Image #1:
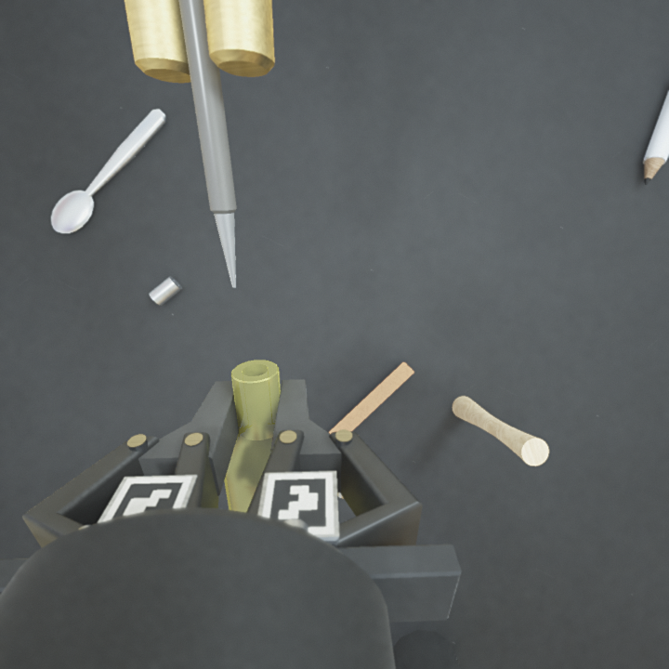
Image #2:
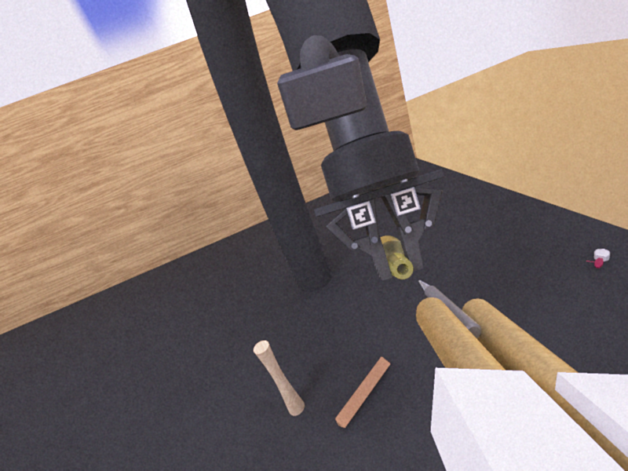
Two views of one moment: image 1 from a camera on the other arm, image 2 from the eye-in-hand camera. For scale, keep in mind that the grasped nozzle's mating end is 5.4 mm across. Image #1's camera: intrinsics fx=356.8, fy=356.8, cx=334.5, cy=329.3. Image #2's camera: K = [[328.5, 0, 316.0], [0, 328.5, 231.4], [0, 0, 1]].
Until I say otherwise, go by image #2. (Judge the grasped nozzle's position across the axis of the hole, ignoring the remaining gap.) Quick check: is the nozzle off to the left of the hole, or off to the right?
It's off to the right.
